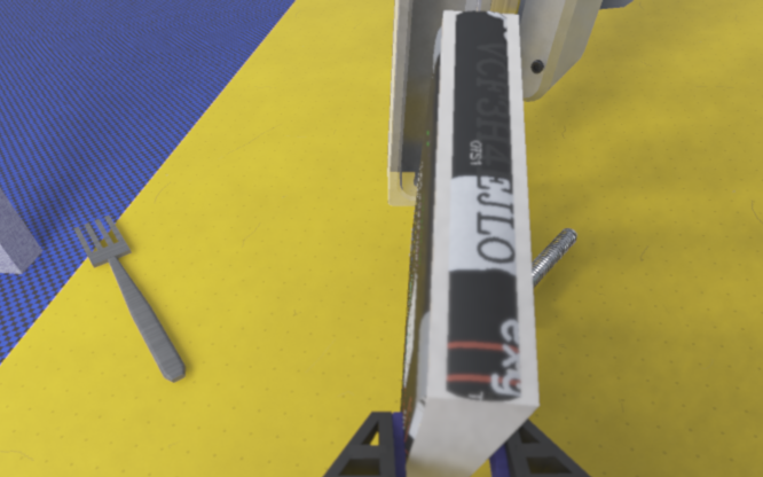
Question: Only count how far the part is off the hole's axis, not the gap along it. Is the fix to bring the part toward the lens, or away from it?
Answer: Away from the lens, 3.3 mm.
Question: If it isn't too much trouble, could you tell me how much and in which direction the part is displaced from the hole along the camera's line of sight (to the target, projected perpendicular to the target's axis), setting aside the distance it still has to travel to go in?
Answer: 3.3 mm toward the camera
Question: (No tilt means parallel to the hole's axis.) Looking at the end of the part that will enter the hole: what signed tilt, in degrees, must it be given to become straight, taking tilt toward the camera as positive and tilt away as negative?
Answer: -7°
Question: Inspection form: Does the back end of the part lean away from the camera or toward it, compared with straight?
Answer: The back end leans 7° away from the camera.
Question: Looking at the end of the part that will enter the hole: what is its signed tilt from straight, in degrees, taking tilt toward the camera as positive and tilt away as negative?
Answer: 7°
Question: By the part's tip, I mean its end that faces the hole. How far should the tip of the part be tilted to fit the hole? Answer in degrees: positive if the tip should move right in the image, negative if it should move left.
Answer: -6°
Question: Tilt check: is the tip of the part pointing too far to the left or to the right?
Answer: right
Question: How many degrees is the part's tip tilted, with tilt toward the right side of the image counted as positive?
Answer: 6°
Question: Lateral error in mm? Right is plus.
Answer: 2.9 mm
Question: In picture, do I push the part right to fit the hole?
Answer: No
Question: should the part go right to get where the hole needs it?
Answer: no
